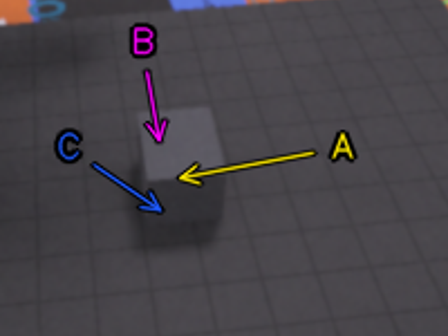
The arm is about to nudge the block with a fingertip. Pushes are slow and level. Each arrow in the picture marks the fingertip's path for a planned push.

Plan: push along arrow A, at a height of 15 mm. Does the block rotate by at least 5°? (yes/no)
yes
